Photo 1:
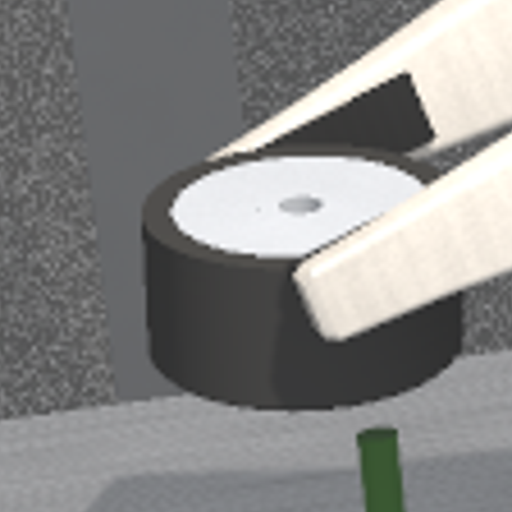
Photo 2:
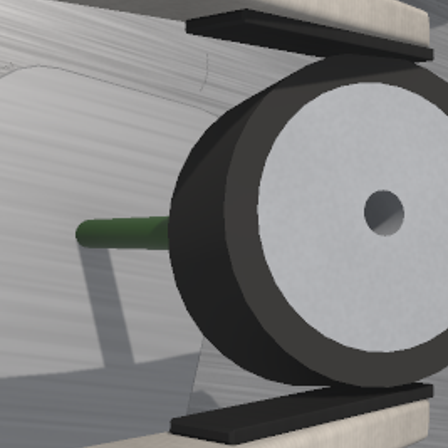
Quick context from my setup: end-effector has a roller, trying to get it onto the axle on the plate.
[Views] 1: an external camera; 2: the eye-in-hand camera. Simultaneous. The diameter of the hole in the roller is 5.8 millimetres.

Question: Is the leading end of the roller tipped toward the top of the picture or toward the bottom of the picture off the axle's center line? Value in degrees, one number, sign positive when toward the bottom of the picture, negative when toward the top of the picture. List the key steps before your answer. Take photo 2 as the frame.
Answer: Leading end at [313, 231]
20 mm back along its center line: [384, 213]
If it were straight, that would be at [390, 230]
The difference has a component of 17.8 px toward the top of the picture
At about 8.12 px/mm, that's 17.8 / 8.12 = 2.2 mm
Its tail end leans asin(2.2 / 20) = 6° that way, so its leading end points toward the bottom of the picture
=> 6
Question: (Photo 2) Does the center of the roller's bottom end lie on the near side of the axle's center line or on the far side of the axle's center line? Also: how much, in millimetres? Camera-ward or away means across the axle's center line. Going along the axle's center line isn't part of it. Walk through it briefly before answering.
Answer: Photo 2: leading end at [313, 231], axle at [216, 232]
Photo 1: leading end at [306, 347], axle at [377, 434]
Let g be the gap along the axis, d the offset away from photo 2's camera, and s the offset downward in photo 2
s ≈ 0.0 mm
In photo 2 it looks 13.1 mm out along the axis: 0.39 g + 0.92 d = 13.1
In photo 1 it looks 12.2 mm out along the axis: 0.94 g - 0.09 d + 0.32 s = 12.2
Solving: g = 13.8 mm, d = 8.4 mm
=> far side, 8.4 mm
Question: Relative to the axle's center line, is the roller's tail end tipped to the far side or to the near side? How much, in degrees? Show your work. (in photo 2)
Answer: Leading end at [313, 231]
20 mm back along its center line: [384, 213]
If it were straight, that would be at [390, 230]
The difference has a component of 5.5 px to the near side
At about 6.81 px/mm, that's 5.5 / 6.81 = 0.8 mm
Its tail end leans asin(0.8 / 20) = 2° that way, so its leading end points to the far side
=> near side, 2°
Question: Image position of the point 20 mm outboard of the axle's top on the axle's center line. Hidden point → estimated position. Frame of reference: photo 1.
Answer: [361, 290]
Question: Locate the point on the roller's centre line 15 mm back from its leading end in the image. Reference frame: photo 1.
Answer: [302, 241]
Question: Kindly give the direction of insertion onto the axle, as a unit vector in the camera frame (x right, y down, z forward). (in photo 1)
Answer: [0.13, 0.92, 0.36]
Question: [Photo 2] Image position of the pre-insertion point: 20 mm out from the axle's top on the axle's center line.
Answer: [278, 231]
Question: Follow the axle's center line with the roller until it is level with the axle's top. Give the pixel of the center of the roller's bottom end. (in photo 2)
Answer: [269, 231]
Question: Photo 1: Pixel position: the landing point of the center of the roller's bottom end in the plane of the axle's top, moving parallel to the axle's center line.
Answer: [317, 446]
